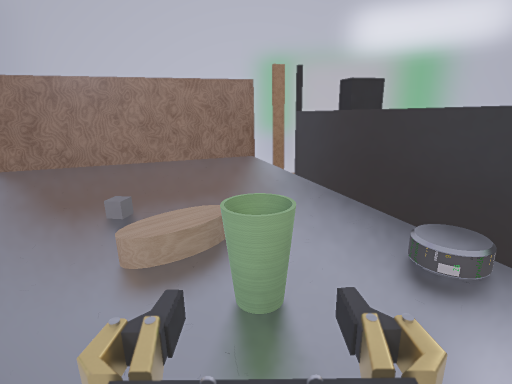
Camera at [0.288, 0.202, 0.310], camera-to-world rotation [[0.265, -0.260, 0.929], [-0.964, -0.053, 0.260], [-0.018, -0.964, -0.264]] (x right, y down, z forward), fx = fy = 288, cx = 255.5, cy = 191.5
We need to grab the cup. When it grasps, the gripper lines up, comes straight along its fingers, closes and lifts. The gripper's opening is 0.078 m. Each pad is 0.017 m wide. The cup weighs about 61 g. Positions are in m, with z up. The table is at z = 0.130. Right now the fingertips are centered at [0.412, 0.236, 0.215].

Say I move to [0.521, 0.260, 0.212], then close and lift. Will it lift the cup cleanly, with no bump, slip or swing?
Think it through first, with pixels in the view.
Open fingertips: [220, 226] and [308, 225]
Their height above the table: 0.082 m
Way in: clear.
The fingers overlap it by 0.022 m from their tips.
Width at the pads: 0.060 m
Once gripped, the pads press on it about 20° from head-on.
Weight: about 61 g
Center of mass: [259, 254]
The pads can hold that.
Answer: Yes

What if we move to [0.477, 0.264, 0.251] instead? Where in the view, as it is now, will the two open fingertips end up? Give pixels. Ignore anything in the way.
[189, 199] and [298, 197]

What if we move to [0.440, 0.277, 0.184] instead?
[154, 308] and [270, 306]

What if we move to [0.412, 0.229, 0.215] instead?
[196, 306] and [349, 304]

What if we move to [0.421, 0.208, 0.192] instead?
[242, 338] and [386, 336]

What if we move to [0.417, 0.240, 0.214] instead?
[183, 297] and [328, 295]

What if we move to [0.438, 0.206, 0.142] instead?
[256, 383] and [378, 382]
